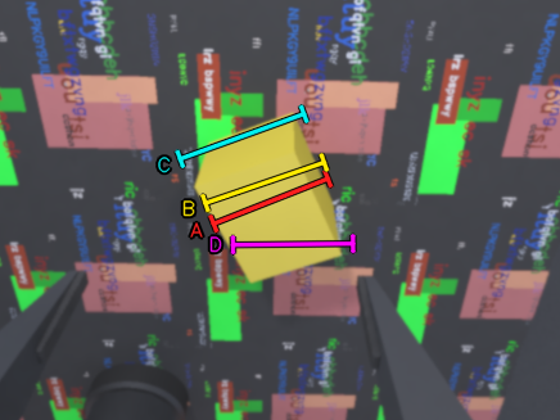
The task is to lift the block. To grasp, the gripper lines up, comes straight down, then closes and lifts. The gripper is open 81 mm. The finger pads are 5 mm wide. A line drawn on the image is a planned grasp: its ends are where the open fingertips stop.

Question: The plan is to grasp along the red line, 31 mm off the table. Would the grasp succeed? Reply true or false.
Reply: true
